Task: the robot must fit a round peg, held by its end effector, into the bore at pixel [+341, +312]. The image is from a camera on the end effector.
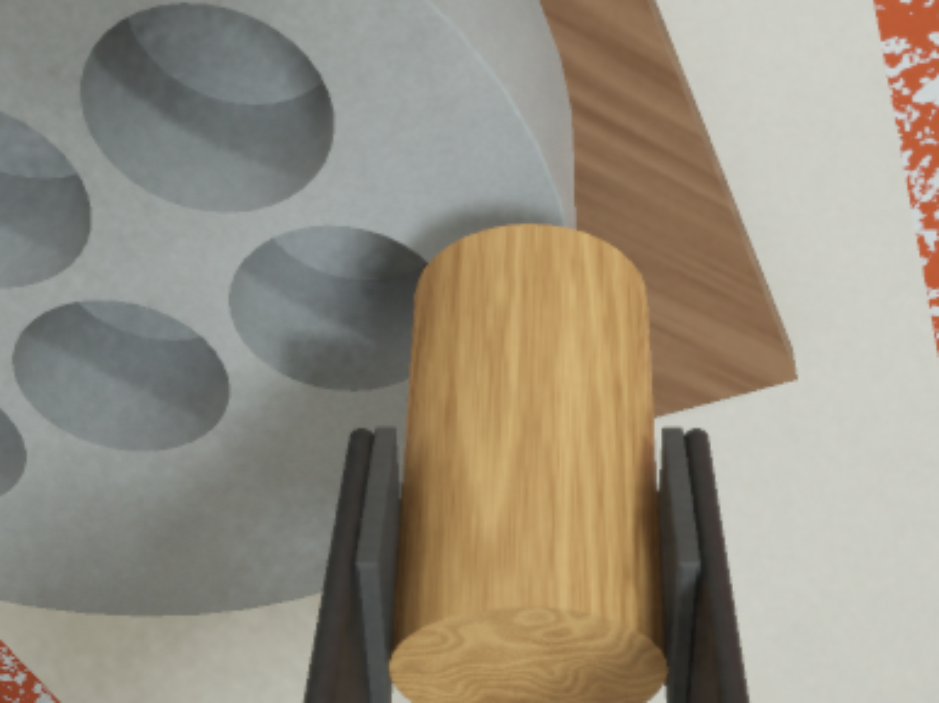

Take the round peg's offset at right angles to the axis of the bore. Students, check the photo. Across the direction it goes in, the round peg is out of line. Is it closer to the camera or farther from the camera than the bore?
Closer
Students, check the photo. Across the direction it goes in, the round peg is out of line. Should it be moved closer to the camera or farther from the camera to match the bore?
Farther
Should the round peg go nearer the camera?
No
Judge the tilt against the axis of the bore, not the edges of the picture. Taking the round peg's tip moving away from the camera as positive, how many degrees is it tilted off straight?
-8°
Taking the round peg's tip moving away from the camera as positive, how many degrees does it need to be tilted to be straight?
8°
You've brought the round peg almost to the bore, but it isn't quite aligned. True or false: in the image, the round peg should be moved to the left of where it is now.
True
